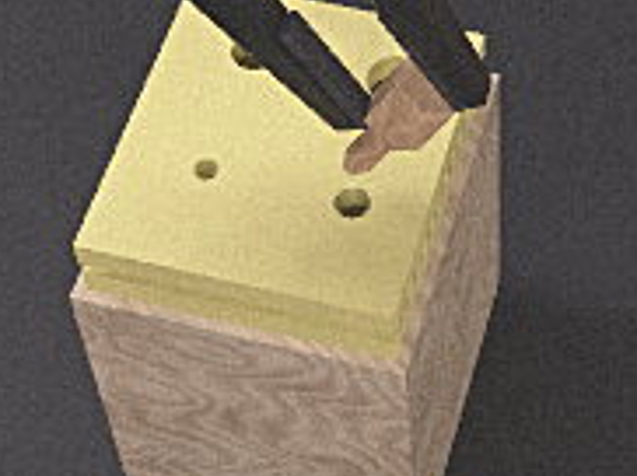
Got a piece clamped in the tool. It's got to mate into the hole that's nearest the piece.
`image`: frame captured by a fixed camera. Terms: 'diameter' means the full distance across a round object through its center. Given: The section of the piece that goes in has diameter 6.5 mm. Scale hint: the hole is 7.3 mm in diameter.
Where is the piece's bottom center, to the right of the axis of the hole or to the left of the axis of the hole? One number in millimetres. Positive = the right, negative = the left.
0.5

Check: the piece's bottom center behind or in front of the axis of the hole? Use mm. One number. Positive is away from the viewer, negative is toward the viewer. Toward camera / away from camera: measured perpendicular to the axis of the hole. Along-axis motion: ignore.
1.9

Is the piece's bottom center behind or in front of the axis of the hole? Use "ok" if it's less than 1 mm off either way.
behind

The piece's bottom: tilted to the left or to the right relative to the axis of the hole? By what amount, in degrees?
27 degrees left

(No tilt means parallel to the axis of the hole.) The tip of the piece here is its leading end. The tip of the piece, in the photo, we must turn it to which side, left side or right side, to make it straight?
right

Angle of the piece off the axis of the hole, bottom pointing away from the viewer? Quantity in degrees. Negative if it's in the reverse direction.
9

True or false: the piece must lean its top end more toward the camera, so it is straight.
False

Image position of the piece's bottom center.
(351, 166)

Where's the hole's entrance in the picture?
(352, 201)

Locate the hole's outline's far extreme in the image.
(351, 186)

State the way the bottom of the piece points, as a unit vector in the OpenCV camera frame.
[-0.46, 0.50, 0.73]

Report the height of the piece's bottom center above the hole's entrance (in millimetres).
9.8

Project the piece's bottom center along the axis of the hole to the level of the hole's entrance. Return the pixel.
(354, 193)
